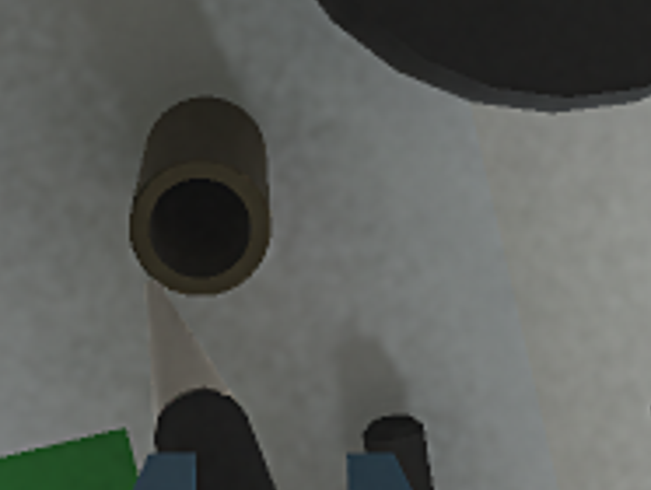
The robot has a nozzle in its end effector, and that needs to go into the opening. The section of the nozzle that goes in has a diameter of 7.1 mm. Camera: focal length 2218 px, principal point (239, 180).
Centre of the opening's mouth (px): (199, 228)
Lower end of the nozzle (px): (152, 287)
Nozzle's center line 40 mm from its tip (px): (208, 453)
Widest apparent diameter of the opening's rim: 103 px
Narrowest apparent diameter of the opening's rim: 99 px
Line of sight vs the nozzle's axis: 19°
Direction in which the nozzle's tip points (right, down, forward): [-0.14, -0.26, 0.96]
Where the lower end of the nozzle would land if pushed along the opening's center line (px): (161, 233)
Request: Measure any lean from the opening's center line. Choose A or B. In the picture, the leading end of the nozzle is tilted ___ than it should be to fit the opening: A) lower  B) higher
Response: B
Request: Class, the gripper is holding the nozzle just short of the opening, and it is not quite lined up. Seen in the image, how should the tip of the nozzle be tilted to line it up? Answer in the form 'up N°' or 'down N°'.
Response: down 4°
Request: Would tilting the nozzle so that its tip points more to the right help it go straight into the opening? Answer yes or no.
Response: yes
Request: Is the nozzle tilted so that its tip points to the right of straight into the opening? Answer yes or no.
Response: no
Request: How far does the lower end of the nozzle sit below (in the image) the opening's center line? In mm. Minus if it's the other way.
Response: 0.5
